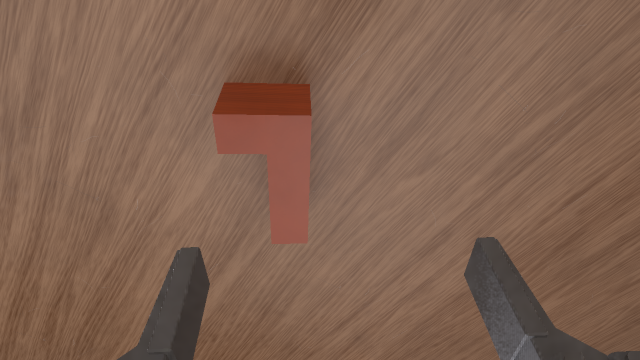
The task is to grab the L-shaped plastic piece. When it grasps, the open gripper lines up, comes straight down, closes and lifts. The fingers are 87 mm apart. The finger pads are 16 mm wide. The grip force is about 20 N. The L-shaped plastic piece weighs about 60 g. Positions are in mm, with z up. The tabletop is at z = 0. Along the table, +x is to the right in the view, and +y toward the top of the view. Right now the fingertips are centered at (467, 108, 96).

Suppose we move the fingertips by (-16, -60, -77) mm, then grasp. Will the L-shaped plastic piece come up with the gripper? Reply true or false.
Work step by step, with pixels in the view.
Open fingertips: (222, 231) and (371, 226)
Their height above the table: 19 mm
Way in: clear.
The fingers overlap it by 14 mm from their tips.
Width at the pads: 19 mm
Once gripped, the pads press on it head-on.
Weight: about 60 g
Center of mass: (280, 157), 45 mm horizontally from the middle of where it's gripped
The pads can hold that.
Answer: true

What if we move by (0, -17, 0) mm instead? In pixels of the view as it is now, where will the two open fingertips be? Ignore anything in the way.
(214, 297) and (458, 288)

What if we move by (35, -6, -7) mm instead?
(314, 257) and (554, 249)
